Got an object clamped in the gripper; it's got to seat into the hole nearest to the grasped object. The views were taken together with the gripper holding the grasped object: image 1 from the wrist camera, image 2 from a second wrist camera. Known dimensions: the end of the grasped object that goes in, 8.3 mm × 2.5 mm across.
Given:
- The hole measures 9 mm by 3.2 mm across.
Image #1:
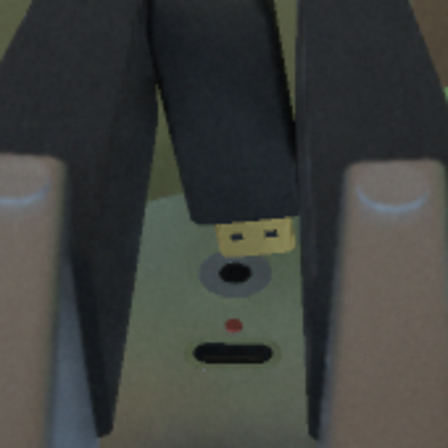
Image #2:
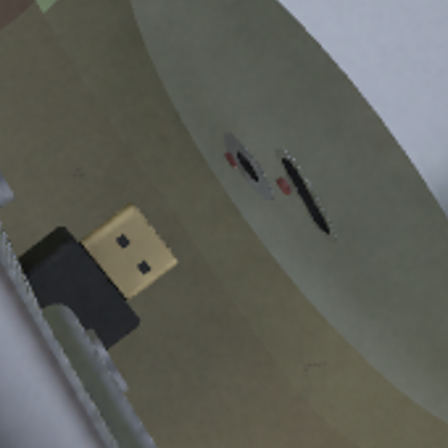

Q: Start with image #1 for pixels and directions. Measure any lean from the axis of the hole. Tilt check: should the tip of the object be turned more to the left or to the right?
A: left
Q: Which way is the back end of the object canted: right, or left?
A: It's canted left.
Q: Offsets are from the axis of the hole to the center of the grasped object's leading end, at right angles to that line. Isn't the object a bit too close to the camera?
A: No
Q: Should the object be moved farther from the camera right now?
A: No
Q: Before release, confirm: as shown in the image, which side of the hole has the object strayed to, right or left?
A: Right
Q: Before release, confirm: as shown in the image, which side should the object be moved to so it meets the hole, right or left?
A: Left
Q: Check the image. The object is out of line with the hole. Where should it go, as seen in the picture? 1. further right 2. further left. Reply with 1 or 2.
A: 2
